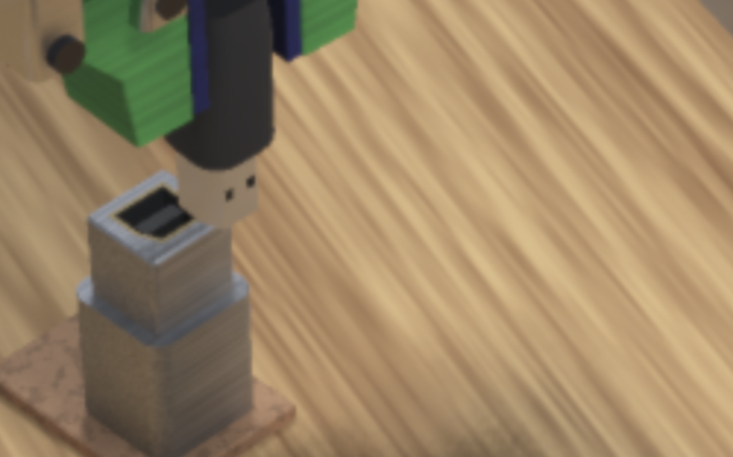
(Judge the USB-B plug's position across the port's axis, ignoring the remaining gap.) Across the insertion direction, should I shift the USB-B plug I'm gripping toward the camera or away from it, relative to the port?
I should shift it away from the camera.
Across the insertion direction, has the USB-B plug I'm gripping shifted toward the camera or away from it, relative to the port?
It has shifted toward the camera.
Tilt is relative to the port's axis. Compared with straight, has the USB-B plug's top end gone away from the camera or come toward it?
Toward
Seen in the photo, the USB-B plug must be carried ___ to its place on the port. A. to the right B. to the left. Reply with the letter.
B
